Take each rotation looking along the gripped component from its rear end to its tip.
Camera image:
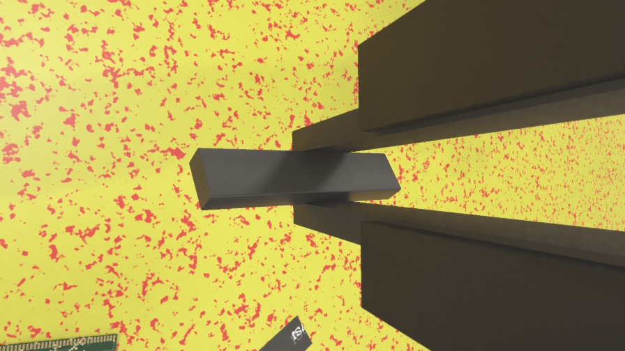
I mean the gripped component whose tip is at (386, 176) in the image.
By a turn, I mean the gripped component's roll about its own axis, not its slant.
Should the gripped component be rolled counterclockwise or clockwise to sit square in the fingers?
clockwise
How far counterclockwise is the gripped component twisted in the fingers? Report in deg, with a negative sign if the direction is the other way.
31
